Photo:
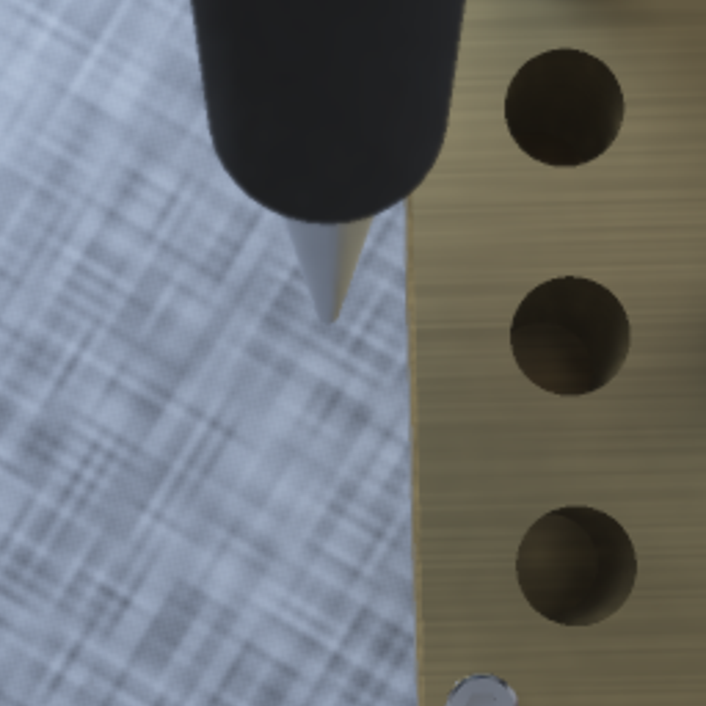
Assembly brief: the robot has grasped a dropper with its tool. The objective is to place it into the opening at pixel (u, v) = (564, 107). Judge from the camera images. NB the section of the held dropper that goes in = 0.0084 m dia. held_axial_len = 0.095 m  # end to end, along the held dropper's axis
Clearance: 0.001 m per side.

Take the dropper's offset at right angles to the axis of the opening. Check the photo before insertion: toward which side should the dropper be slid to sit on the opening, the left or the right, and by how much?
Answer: The right, 19.6 mm

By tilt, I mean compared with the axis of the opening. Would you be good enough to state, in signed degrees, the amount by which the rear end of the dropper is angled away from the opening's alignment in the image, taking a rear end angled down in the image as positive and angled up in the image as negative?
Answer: -10°

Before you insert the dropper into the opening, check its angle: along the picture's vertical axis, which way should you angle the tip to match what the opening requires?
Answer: Up

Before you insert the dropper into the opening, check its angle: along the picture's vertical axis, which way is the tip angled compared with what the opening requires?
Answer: Down

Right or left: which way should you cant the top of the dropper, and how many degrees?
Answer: Left, 2 degrees

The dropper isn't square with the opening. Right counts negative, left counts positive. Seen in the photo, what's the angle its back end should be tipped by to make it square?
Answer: 2°

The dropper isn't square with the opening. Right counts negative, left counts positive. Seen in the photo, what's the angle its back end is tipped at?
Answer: -2°

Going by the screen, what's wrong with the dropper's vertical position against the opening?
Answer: It's low

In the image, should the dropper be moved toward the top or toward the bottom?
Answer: Top

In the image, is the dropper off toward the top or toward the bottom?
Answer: Bottom
